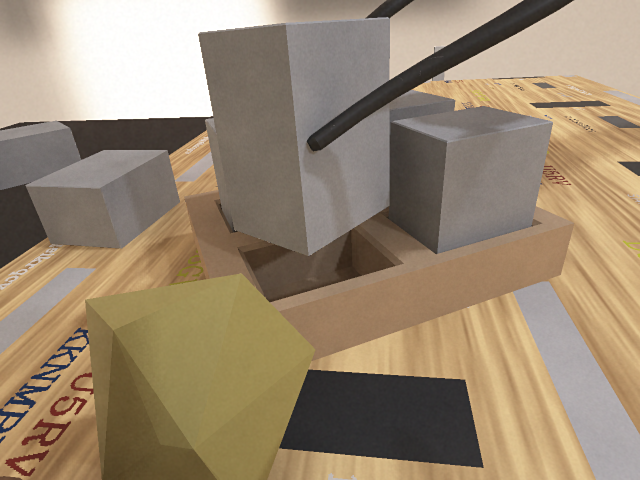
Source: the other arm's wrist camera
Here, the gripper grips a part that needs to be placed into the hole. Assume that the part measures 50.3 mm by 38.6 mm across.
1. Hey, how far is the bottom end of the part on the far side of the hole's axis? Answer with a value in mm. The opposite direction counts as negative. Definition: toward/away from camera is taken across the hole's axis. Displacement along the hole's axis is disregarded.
2.8
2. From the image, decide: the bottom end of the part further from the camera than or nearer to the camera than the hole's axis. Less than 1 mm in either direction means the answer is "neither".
further
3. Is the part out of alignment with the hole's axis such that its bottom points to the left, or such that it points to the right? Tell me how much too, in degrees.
right, 1°
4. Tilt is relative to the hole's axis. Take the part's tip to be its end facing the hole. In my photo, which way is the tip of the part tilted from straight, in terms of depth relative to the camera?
Toward the camera
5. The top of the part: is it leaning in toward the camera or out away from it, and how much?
Out away from the camera, 2 degrees
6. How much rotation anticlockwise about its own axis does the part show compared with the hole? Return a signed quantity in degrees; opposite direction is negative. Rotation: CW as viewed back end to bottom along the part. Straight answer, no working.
28
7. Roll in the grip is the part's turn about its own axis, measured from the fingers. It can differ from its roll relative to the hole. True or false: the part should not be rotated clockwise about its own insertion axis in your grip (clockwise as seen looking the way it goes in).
False
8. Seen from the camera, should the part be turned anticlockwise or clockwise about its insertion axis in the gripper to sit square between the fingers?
Clockwise
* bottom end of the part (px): (314, 218)
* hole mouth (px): (315, 255)
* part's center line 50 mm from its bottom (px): (302, 86)
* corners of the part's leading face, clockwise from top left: (236, 230), (318, 191), (387, 206), (308, 256)
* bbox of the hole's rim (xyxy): [242, 221, 396, 299]
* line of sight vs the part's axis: 66°
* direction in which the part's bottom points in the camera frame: [0.07, 0.89, 0.45]
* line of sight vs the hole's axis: 59°
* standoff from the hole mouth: 15.3 mm
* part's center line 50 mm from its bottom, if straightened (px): (304, 86)
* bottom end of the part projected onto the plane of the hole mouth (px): (316, 251)
